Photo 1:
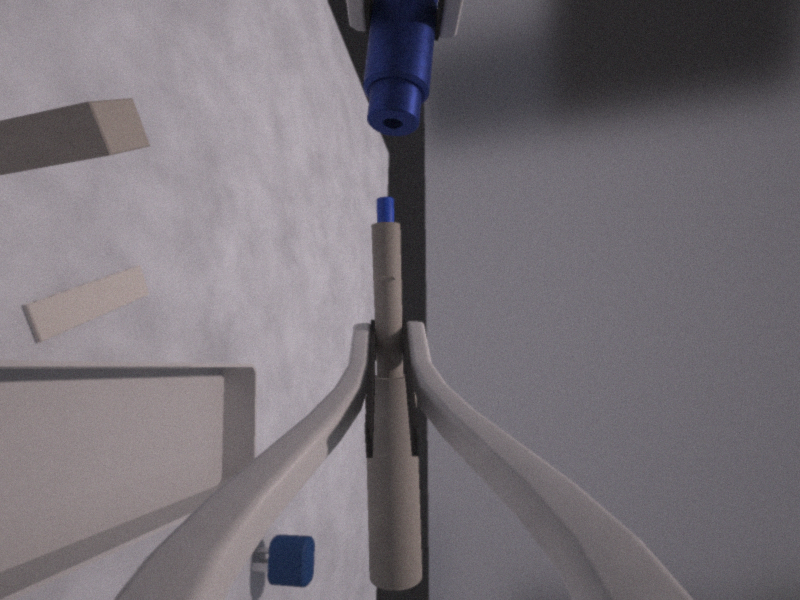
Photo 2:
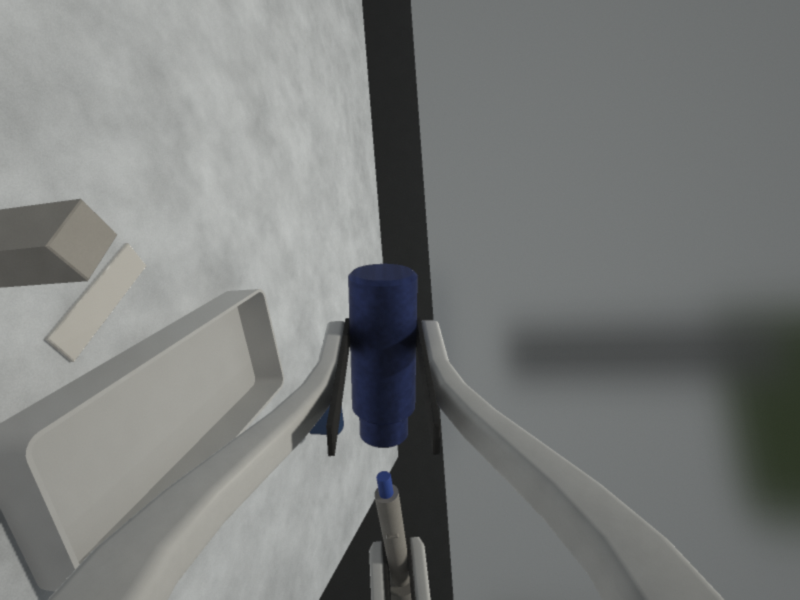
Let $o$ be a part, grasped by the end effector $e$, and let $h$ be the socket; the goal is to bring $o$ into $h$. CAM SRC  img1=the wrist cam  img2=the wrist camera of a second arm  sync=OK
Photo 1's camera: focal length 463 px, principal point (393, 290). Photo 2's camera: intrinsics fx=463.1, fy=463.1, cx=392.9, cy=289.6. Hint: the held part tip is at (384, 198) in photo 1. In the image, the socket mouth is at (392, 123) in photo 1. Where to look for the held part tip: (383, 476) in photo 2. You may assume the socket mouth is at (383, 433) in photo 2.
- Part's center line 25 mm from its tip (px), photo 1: (388, 318)
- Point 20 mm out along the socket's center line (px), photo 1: (382, 217)
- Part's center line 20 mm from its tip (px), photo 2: (393, 534)
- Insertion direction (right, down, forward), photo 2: [0.00, -0.95, -0.32]
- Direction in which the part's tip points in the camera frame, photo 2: [-0.12, -0.91, -0.39]
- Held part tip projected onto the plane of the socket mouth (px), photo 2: (383, 423)
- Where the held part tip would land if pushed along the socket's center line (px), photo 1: (391, 133)
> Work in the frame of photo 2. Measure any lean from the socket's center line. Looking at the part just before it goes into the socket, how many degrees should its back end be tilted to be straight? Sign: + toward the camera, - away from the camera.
+5°
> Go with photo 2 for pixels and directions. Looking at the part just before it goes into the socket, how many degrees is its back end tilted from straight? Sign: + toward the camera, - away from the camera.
-5°
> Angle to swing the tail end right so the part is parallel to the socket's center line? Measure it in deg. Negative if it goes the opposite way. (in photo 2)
-7
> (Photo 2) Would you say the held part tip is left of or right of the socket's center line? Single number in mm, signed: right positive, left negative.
0
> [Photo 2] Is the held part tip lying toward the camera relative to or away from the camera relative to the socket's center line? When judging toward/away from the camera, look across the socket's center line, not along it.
Away
